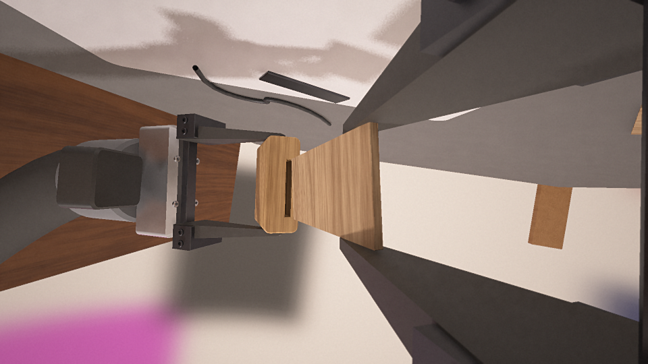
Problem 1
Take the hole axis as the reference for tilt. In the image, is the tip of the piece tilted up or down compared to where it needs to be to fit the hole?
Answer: down

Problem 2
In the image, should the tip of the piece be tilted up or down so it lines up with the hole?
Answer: up

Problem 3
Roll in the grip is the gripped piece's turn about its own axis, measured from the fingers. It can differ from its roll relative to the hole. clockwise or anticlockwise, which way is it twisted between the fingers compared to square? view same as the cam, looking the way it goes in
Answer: anticlockwise

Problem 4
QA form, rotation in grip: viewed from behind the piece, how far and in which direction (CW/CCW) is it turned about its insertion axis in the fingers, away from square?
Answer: 4° CCW

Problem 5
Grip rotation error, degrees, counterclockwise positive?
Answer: +4°

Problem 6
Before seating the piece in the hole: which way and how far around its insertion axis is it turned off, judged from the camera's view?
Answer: counterclockwise 4°

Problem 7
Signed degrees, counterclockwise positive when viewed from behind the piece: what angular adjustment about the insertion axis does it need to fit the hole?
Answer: -4
